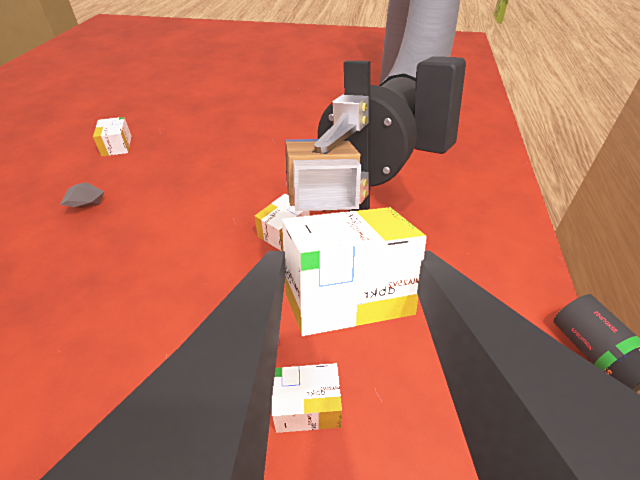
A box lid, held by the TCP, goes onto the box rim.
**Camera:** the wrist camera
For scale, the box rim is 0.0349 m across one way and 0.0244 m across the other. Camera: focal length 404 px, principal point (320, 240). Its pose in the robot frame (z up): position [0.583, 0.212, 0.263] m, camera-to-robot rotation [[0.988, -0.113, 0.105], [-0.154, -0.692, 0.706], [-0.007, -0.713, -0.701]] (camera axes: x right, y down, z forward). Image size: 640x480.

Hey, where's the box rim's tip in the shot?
(327, 188)

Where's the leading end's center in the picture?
(337, 250)

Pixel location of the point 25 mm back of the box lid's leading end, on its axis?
(362, 284)

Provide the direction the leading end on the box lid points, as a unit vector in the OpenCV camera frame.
[-0.28, -0.42, 0.86]

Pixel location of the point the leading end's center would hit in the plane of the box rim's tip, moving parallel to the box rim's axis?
(317, 190)

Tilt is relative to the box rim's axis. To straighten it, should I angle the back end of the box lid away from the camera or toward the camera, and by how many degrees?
Toward the camera, 4.2 degrees

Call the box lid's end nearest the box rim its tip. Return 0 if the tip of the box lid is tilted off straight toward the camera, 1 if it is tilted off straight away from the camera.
0

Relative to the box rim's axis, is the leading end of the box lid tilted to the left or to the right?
Left

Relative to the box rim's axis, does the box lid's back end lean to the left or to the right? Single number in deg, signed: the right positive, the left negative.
9.3

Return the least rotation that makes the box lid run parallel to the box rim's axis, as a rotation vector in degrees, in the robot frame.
[-1, -3, -10]

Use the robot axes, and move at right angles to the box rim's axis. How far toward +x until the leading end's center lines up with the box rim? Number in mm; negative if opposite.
6

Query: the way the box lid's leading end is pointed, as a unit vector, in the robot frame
[-0.14, 0.94, -0.30]

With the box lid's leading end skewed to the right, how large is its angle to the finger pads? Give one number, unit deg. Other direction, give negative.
-16.1

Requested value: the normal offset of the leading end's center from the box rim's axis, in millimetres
6 mm
